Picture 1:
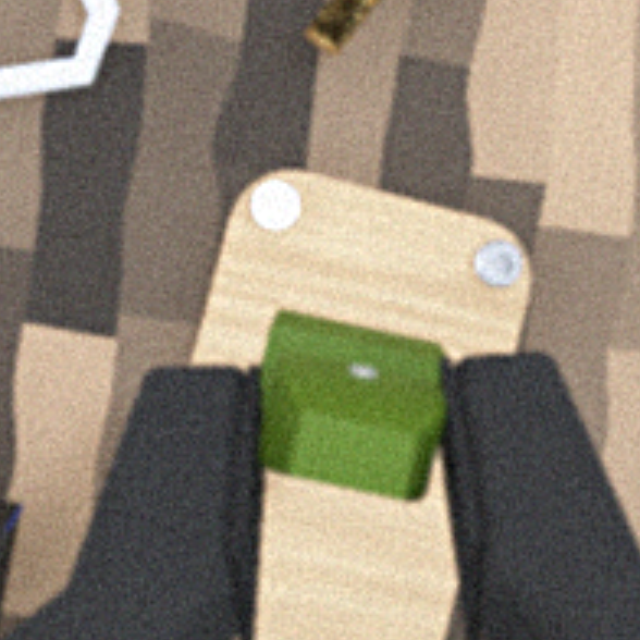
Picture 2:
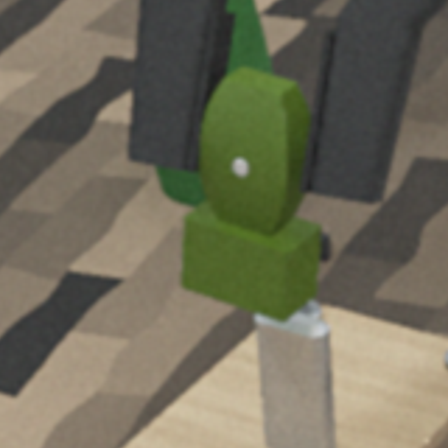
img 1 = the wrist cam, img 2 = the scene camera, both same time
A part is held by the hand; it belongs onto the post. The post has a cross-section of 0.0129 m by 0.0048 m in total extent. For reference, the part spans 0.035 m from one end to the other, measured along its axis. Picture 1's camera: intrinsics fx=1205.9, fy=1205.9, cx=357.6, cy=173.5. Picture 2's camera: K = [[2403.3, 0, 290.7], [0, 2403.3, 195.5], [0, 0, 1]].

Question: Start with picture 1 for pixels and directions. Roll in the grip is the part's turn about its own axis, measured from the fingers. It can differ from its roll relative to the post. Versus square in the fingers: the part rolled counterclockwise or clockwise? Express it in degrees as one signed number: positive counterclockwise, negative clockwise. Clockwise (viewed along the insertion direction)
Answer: -15
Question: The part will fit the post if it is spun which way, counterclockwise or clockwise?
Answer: clockwise
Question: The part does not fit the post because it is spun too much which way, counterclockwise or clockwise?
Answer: counterclockwise
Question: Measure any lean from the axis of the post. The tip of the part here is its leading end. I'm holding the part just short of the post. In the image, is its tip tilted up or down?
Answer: Up
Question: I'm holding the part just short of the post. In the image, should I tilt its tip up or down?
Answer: Down
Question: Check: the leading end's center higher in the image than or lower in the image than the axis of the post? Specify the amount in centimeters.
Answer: 1.1 cm higher
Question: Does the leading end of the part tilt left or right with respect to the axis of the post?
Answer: Right
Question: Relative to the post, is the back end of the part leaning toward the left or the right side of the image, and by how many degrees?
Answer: Toward the left side, 6 degrees
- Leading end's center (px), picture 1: (350, 372)
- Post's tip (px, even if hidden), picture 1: (315, 453)
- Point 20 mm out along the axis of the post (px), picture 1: (331, 493)
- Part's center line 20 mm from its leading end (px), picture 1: (351, 413)
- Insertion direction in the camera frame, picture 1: [-0.12, 0.03, 0.99]
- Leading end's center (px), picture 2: (248, 292)
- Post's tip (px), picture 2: (291, 315)
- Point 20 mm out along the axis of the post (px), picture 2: (284, 204)
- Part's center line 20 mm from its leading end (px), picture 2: (255, 174)
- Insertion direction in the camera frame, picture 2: [0.06, 0.87, 0.49]
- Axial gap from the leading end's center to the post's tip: 1.0 cm
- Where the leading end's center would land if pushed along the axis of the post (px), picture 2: (253, 349)
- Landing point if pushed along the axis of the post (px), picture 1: (340, 360)
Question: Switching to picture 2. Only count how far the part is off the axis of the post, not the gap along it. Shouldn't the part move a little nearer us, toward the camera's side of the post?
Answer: No
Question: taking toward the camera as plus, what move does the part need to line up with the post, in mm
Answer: -9 mm
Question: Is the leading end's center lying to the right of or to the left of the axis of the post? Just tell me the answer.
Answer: Left
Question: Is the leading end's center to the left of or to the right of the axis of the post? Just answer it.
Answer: Left
